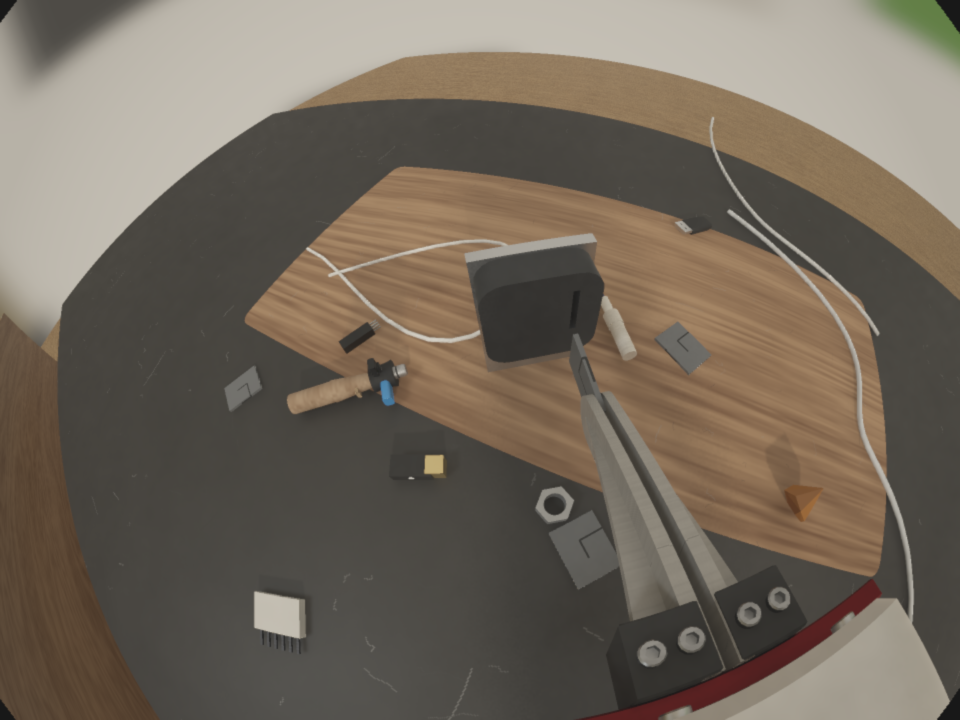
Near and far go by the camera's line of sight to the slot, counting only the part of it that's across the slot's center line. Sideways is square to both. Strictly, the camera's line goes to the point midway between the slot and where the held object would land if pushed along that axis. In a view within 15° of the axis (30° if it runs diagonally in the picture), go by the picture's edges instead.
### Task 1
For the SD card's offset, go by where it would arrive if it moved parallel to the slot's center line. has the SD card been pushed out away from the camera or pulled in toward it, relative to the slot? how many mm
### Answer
pushed out away from the camera, 1 mm
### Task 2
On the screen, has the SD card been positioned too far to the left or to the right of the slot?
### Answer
It has been positioned too far to the left.
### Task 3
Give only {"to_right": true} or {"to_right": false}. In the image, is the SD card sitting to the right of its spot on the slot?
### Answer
{"to_right": false}
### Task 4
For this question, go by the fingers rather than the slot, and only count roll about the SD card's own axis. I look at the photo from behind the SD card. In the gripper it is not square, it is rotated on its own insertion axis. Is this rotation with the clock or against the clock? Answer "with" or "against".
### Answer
against
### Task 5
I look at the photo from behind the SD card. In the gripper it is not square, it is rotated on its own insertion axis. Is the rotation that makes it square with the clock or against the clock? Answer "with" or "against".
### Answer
with
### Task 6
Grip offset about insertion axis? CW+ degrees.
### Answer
-3°
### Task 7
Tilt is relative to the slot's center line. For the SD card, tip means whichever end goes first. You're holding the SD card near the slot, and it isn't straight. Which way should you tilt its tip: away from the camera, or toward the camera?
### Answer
away
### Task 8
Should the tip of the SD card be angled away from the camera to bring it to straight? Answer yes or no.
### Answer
yes
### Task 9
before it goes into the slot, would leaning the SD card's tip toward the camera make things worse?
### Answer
yes
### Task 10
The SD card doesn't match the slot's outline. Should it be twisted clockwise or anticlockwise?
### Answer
clockwise
